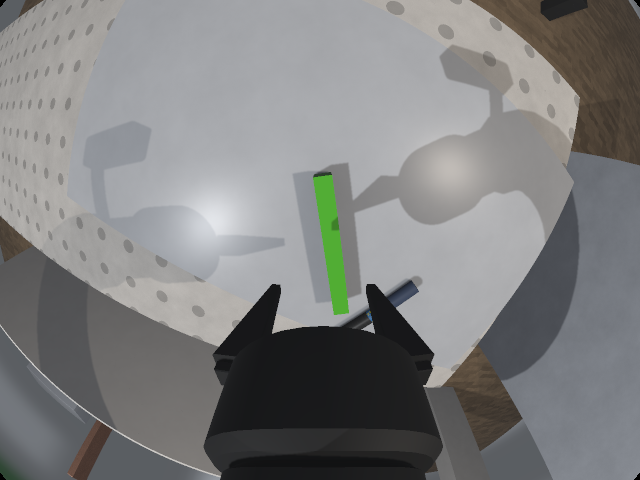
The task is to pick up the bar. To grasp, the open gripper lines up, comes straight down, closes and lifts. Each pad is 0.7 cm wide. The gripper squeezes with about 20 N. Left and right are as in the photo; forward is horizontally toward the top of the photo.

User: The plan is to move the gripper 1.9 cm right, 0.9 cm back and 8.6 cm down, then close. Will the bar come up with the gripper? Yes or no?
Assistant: Yes
